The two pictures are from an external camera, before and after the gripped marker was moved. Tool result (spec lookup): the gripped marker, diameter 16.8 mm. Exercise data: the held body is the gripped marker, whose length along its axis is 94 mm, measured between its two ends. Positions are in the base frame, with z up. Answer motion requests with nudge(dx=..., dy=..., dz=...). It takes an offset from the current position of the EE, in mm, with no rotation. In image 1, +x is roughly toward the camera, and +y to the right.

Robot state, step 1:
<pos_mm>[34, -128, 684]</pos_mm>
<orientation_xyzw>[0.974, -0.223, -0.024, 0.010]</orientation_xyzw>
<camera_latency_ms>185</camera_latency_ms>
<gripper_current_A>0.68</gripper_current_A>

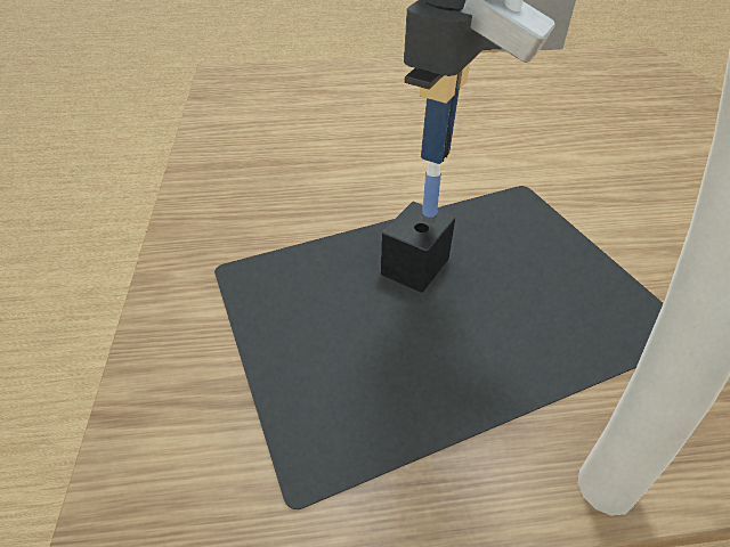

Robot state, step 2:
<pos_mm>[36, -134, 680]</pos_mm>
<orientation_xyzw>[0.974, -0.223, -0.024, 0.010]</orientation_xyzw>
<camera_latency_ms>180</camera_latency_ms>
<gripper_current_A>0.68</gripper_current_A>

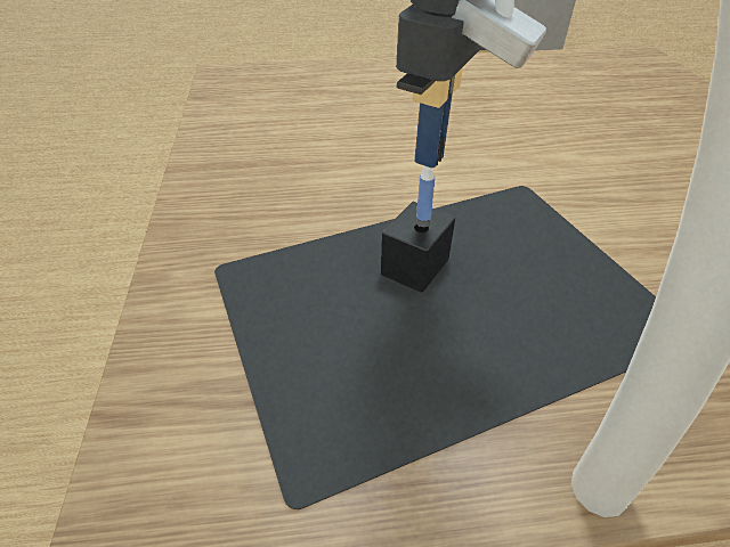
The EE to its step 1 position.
nudge(dx=-2, dy=6, dz=4)
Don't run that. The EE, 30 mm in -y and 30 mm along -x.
nudge(dx=-30, dy=-30, dz=0)
